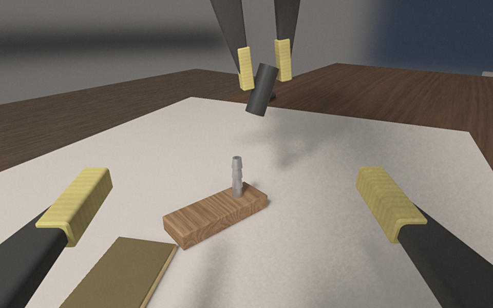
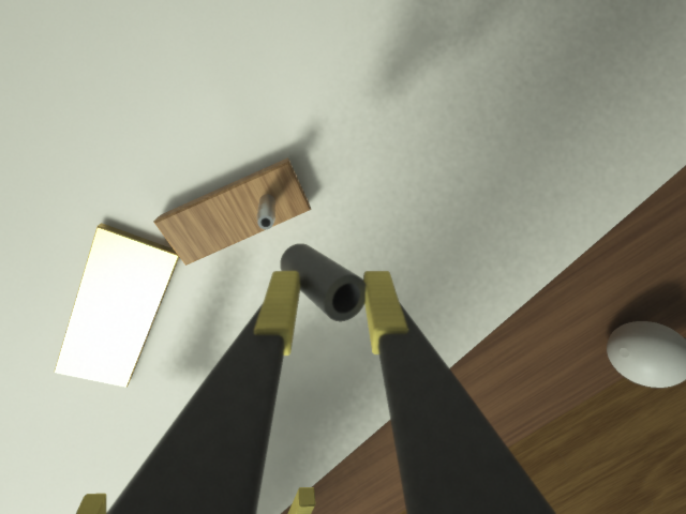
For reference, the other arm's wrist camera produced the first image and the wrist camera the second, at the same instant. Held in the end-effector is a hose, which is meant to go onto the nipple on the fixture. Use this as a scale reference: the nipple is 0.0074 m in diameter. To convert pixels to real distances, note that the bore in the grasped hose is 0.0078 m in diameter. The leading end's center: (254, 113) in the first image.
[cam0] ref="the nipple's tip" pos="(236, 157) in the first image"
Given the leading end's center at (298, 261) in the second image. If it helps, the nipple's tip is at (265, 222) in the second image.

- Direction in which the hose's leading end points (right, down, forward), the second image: [-0.51, -0.29, 0.81]
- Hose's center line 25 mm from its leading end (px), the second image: (338, 292)
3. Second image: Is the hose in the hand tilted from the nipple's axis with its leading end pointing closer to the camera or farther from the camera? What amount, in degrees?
Farther, 7°
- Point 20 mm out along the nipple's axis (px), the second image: (263, 242)
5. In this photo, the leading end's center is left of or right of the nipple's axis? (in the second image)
Right
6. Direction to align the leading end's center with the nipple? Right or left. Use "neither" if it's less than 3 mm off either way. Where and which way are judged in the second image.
Left
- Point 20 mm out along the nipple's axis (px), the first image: (236, 128)
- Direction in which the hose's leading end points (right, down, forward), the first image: [-0.30, 0.93, 0.21]
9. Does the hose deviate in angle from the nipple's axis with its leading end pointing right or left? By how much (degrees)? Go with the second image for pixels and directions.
Left, 20°
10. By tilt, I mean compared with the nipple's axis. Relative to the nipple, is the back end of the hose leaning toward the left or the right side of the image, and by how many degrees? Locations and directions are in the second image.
Toward the right side, 20 degrees
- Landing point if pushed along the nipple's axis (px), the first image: (253, 157)
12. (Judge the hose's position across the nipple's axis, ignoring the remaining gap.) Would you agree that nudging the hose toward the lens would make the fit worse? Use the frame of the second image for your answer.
No
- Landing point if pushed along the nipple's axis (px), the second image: (293, 229)
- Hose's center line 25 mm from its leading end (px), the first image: (267, 72)
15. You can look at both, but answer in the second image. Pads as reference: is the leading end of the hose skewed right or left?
Left
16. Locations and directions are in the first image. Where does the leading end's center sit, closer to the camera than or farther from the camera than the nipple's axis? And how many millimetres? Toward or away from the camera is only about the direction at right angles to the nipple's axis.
Farther, 0.2 mm
